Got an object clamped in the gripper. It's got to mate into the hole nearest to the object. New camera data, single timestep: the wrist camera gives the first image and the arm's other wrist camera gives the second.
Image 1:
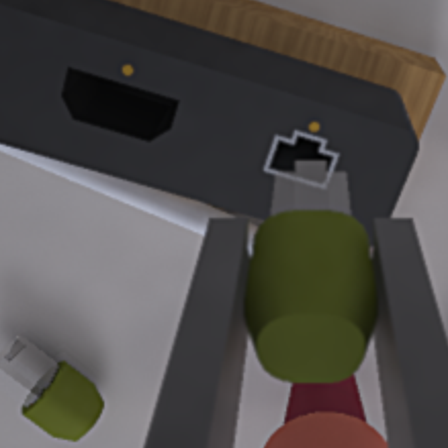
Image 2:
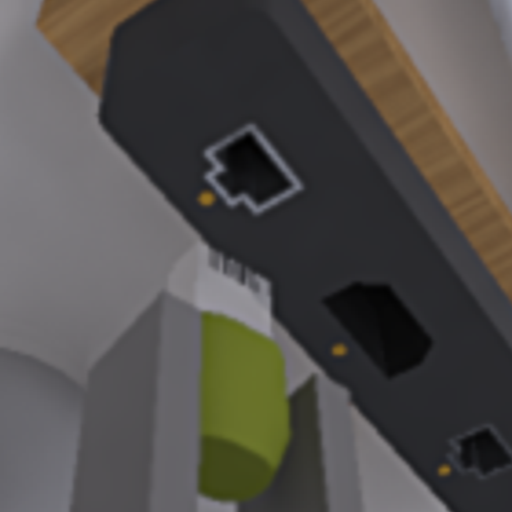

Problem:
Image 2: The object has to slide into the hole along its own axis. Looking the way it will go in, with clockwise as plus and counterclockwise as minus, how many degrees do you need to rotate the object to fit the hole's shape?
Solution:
+18°
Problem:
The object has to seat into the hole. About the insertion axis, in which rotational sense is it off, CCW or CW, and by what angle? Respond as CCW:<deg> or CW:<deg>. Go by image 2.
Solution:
CCW:18
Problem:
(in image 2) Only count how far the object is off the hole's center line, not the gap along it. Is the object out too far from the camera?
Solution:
Yes
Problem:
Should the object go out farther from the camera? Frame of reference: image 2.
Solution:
No
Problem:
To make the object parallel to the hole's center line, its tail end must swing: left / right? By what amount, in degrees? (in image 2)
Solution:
0 degrees
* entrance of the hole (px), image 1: (301, 162)
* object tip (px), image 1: (310, 189)
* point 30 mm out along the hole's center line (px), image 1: (297, 260)
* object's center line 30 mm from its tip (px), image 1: (310, 329)
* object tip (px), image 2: (218, 276)
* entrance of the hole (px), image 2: (254, 169)
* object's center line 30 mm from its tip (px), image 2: (218, 449)
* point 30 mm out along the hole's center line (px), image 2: (260, 307)
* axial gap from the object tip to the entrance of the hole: 20 mm
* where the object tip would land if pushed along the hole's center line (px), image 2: (218, 190)
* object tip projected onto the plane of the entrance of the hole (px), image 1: (310, 135)
